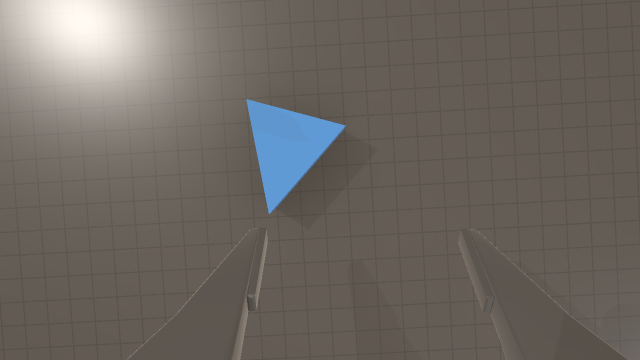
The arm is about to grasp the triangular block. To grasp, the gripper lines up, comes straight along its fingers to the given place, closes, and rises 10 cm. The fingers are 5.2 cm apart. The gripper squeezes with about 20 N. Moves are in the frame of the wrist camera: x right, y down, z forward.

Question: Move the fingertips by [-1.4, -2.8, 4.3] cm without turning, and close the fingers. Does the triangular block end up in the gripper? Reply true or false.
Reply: true

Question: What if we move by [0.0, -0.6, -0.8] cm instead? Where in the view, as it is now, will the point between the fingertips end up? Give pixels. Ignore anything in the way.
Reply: [365, 216]

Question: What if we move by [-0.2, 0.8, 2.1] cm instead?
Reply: [351, 252]

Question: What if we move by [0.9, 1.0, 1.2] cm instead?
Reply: [388, 265]
